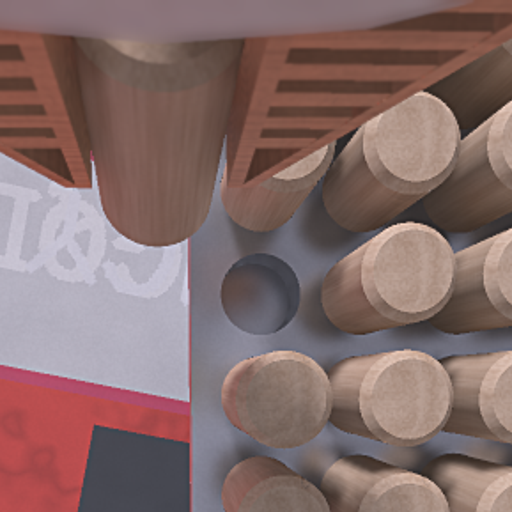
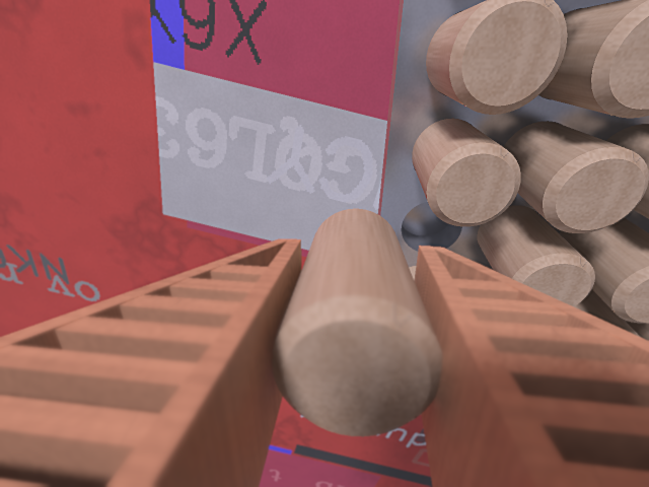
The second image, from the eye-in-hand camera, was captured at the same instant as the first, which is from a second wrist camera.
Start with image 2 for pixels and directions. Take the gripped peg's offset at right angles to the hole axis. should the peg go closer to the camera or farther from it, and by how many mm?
farther from the camera, 18.2 mm
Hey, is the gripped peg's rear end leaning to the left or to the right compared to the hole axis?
Right
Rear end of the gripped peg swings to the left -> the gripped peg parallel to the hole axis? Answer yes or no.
Yes
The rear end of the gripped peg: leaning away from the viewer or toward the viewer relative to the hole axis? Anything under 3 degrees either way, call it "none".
Toward
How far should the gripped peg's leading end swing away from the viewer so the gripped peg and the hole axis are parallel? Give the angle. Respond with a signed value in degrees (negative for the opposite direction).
-10
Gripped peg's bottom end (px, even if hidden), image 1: (155, 199)
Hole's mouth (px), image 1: (260, 294)
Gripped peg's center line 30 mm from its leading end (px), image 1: (157, 81)
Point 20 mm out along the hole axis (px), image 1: (276, 280)
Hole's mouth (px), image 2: (431, 228)
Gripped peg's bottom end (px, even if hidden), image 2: (355, 247)
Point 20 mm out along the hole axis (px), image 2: (442, 260)
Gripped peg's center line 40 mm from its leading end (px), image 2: (355, 363)
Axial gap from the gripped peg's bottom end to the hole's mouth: 35.8 mm
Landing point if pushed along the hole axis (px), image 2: (359, 192)
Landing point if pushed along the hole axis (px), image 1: (158, 245)
